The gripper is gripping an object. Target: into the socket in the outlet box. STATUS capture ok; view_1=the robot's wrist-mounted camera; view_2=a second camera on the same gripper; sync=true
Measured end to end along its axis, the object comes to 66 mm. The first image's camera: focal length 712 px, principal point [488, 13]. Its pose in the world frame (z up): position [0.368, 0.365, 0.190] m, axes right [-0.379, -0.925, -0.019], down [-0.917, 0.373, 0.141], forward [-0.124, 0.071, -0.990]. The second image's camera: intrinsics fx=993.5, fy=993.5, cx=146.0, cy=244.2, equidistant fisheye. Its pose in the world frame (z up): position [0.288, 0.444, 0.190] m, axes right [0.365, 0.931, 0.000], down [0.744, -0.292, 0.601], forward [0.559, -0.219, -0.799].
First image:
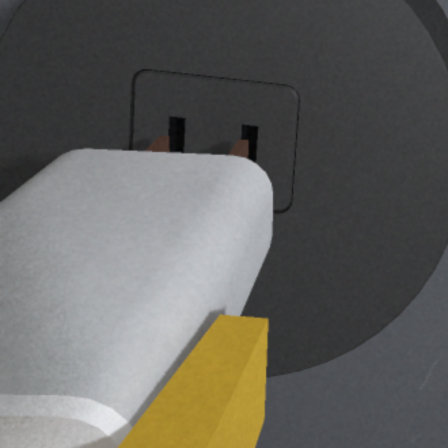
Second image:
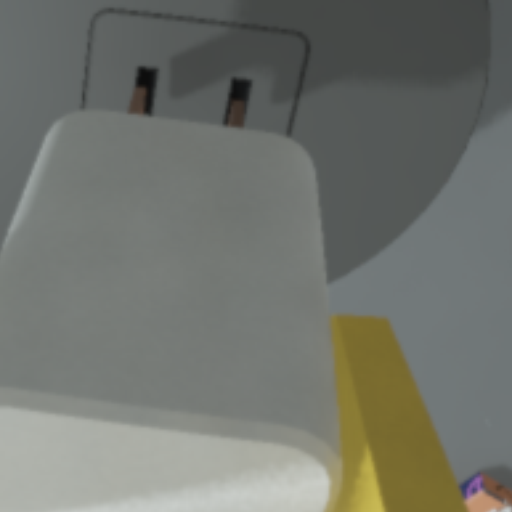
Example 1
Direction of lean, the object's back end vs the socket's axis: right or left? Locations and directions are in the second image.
left
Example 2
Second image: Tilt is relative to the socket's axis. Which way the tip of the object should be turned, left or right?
It should be turned to the left.
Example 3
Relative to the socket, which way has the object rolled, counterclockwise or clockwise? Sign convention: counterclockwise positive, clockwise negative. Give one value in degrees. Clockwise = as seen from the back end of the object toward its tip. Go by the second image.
2
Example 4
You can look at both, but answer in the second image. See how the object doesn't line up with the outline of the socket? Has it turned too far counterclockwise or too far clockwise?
counterclockwise
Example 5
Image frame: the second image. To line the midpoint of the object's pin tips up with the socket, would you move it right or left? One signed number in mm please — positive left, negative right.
-0.8
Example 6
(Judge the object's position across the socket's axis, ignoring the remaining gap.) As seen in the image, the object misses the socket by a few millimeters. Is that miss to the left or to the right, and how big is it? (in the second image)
To the left, 0.8 mm
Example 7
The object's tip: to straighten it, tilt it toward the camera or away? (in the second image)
Toward, by 4°.
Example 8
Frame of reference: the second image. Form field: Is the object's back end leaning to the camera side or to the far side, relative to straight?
The back end leans 4° to the camera side.
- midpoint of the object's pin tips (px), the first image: [204, 154]
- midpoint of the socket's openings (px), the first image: [212, 142]
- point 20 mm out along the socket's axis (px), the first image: [157, 186]
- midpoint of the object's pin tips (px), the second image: [186, 114]
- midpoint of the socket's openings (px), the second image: [191, 97]
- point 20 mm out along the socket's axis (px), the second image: [197, 178]
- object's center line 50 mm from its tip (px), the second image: [152, 361]
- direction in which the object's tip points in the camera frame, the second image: [0.09, -0.54, 0.83]
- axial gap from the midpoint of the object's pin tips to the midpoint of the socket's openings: 5.3 mm
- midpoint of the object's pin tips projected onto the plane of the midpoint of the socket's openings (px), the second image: [185, 95]
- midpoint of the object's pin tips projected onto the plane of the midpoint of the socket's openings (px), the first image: [217, 144]
